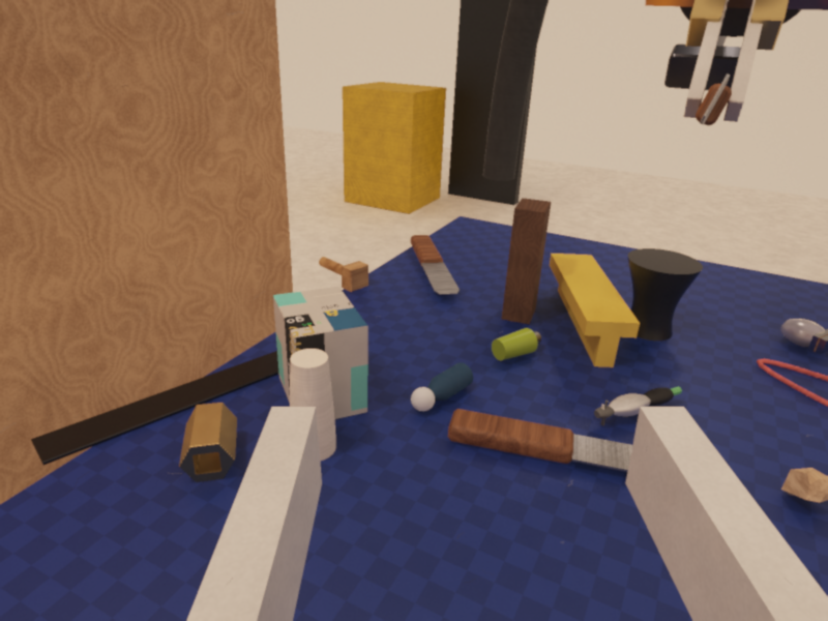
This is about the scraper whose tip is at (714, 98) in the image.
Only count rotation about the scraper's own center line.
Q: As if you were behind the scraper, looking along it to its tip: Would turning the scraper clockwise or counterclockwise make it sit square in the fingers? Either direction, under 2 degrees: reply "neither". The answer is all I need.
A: clockwise
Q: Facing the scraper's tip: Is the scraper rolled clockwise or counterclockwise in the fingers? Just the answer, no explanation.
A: clockwise
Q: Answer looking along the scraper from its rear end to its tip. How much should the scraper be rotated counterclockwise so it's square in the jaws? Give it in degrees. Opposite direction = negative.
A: -16
